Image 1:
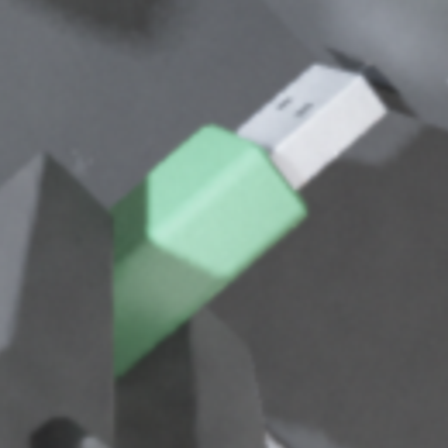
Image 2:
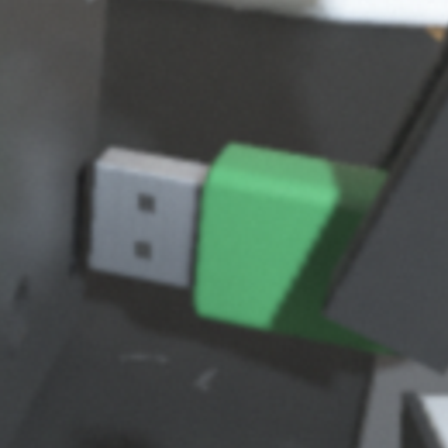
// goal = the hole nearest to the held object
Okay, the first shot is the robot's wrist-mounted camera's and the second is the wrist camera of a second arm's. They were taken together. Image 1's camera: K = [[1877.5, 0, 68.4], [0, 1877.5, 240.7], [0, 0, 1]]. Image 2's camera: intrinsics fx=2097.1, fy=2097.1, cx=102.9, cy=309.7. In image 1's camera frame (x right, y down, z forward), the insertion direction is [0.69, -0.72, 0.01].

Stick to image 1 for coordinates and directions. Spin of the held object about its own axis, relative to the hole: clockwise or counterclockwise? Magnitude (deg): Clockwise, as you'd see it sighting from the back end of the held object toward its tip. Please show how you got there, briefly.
Across its tip, its midline runs from (338, 68) to (364, 104)
Matched to the hole, that would run from (338, 69) to (364, 104)
So it's rolled about 1° counterclockwise
So: 1 degree counterclockwise

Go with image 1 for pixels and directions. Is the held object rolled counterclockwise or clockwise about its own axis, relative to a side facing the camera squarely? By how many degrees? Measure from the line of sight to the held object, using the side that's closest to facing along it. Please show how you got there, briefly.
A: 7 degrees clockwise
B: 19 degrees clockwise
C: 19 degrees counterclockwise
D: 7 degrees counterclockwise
Across its tip, its midline runs from (338, 68) to (364, 104)
Square to the camera, that would run from (336, 69) to (366, 104)
So it's rolled about 19° clockwise
So: B

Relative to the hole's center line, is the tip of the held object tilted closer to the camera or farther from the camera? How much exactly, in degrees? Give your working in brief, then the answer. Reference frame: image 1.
If it were straight, the held object would be seen about 80° from end-on
It's seen about 77° from end-on
Its back end leans 80 - 77 = 3° closer to the camera, so its tip points farther from the camera
So: 3 degrees farther

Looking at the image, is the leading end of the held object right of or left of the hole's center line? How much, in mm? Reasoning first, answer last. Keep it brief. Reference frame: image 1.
Tip at (351, 86), hole at (362, 70)
Gap along the axis ≈ 2.2 mm
Pushed straight in, it lands at (366, 70)
Its miss has a component of 3.1 px right
Scale that way ≈ 10.24 px/mm
Offset = 3.1 / 10.24 = 0.3 mm
So: 0.3 mm right

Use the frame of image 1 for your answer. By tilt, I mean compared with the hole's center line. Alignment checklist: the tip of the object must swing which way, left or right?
left

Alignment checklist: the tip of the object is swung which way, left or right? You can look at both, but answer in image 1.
right
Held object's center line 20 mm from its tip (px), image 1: (196, 219)
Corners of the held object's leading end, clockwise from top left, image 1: (315, 63), (362, 74), (388, 111), (341, 97)
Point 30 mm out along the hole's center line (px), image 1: (151, 291)
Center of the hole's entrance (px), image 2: (77, 219)
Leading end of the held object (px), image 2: (99, 208)
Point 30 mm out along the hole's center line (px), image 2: (364, 266)
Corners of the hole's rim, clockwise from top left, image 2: (87, 156), (78, 264), (68, 283), (76, 173)
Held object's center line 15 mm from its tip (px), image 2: (238, 234)
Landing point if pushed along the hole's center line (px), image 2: (78, 204)

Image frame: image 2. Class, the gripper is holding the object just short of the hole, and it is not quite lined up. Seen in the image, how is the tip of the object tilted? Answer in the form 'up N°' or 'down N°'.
up 2°

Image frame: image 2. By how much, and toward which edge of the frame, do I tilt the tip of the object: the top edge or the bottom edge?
2° toward the bottom edge

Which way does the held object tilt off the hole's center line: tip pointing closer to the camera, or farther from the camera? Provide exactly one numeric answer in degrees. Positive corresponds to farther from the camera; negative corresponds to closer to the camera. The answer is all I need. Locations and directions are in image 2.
6
